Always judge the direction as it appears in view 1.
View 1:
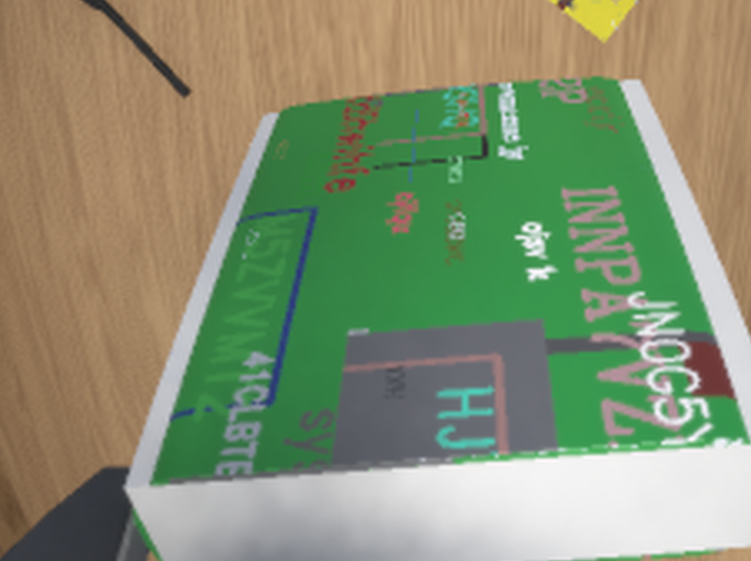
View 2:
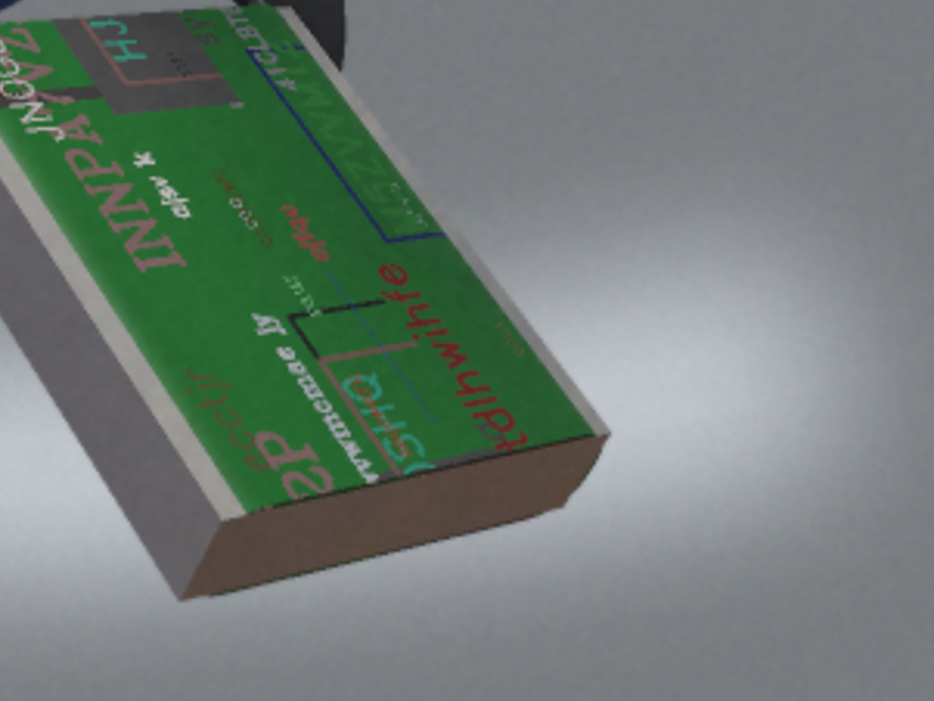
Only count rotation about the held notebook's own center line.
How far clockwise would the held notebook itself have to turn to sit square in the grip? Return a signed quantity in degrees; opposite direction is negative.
6
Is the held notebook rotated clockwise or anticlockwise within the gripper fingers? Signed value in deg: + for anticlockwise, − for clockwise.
6
